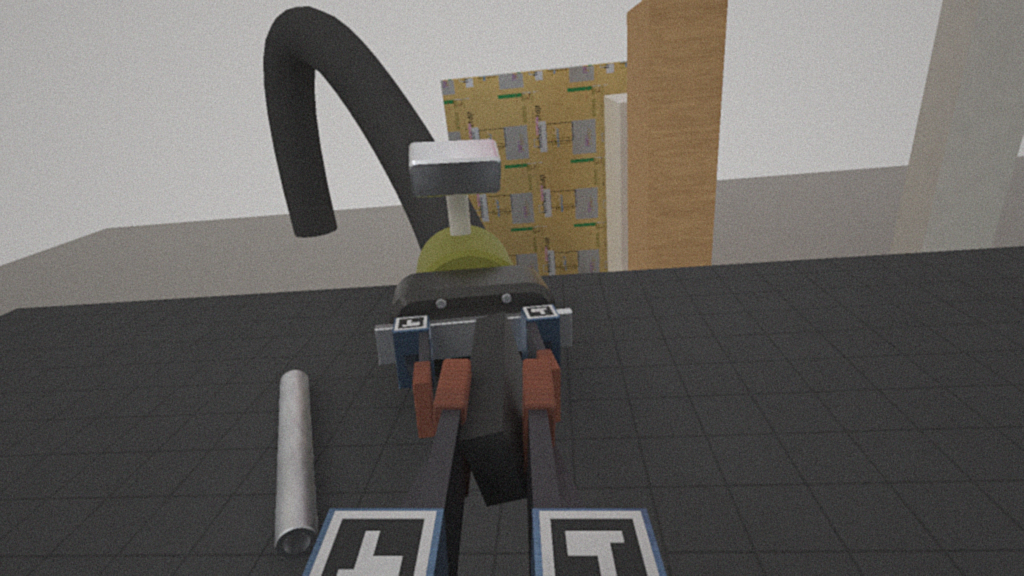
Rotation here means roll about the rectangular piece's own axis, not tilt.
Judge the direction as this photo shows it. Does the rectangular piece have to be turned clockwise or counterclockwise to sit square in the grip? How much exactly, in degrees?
Clockwise, 16 degrees
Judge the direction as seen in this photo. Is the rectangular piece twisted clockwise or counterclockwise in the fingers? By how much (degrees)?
Counterclockwise, 16 degrees
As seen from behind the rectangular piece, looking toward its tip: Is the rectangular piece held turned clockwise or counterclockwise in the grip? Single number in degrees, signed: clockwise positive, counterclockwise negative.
-16
